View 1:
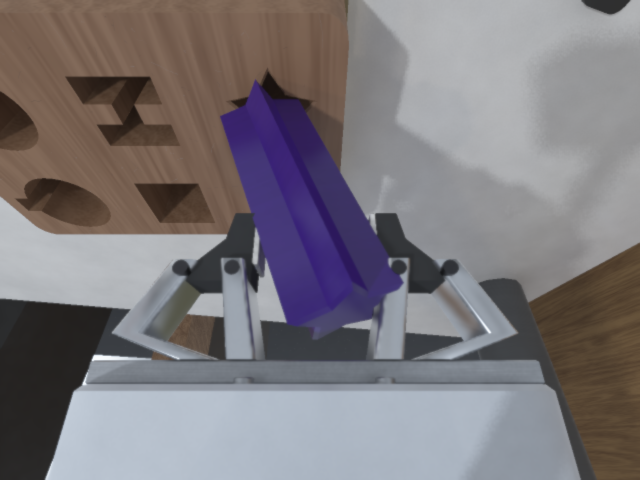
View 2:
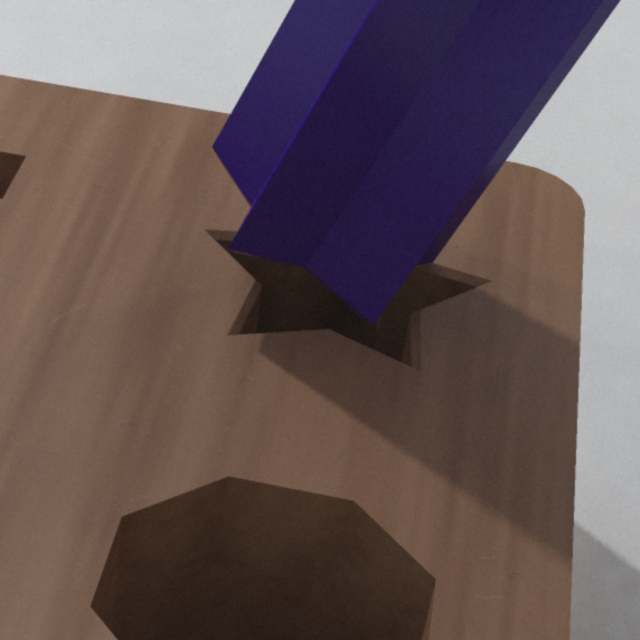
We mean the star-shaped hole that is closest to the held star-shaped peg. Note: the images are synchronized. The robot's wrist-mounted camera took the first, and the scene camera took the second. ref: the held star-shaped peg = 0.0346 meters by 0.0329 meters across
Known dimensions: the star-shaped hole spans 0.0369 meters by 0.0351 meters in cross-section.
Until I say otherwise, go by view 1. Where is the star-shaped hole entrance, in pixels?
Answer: (273, 114)
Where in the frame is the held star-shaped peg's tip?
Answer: (261, 117)
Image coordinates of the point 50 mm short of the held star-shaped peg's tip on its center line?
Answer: (296, 196)
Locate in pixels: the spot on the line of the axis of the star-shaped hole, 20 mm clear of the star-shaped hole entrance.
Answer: (269, 142)
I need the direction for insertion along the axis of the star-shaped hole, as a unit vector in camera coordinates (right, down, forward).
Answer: [0.00, -0.82, 0.57]
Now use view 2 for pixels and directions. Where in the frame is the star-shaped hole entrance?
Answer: (340, 280)
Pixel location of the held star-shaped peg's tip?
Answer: (313, 233)
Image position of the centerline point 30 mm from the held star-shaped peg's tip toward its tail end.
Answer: (425, 58)
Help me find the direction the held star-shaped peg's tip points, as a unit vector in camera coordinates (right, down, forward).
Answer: [-0.41, 0.65, 0.64]
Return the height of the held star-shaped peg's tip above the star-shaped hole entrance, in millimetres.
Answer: 5.3 mm
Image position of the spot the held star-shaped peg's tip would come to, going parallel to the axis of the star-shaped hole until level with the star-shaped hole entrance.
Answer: (308, 266)
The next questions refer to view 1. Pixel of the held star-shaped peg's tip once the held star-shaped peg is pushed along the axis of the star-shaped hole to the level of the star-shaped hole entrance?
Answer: (262, 110)
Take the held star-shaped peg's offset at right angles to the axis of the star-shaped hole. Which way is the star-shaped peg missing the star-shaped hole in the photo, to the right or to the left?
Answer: It's missing it to the left.
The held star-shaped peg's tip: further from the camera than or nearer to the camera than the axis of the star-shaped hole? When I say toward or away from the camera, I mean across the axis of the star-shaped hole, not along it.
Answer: nearer
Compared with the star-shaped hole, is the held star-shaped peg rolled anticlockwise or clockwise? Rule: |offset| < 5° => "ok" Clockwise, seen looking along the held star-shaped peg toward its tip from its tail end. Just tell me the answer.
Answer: ok
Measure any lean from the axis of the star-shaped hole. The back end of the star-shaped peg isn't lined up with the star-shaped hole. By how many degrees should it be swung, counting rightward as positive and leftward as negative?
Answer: -19.9°
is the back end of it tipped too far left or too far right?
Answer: right
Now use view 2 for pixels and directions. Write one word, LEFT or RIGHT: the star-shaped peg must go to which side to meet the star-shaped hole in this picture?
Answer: RIGHT
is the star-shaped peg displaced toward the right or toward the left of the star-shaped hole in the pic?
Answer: toward the left
